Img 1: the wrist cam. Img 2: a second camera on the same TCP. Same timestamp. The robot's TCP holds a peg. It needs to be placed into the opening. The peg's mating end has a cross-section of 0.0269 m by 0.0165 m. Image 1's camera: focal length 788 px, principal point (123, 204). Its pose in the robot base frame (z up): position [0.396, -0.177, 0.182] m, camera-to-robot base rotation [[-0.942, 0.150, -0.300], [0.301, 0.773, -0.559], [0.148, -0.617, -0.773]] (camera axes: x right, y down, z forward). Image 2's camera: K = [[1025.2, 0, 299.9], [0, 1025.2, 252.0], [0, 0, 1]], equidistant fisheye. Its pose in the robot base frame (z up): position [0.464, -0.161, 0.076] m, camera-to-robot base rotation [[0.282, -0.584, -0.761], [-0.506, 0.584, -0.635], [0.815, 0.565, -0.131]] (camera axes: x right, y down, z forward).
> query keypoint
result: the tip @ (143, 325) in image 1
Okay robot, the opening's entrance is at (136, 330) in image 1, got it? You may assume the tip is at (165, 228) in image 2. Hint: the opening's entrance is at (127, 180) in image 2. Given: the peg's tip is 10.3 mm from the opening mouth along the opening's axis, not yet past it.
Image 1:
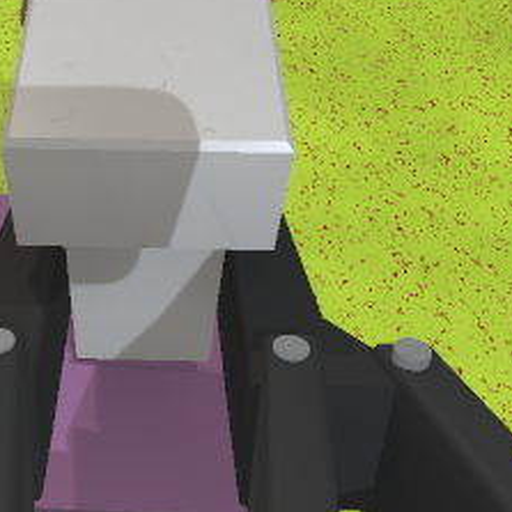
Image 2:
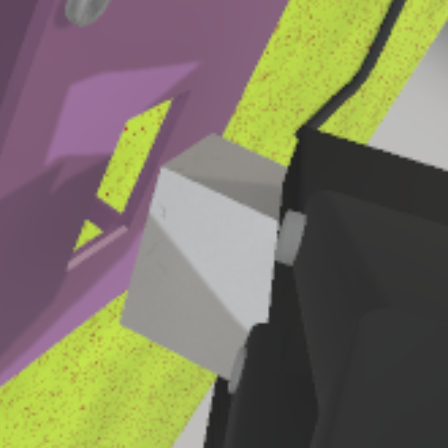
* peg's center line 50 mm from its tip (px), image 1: (146, 157)
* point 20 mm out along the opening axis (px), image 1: (151, 281)
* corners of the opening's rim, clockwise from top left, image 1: (76, 292), (194, 302), (198, 369), (73, 360)
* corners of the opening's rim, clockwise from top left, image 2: (128, 123), (188, 93), (127, 227), (69, 267)
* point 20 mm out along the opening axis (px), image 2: (232, 254)
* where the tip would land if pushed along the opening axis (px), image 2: (111, 189)
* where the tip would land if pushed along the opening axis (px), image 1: (135, 348)
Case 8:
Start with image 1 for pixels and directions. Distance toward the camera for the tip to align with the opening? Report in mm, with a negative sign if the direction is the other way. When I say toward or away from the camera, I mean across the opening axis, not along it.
-4.5
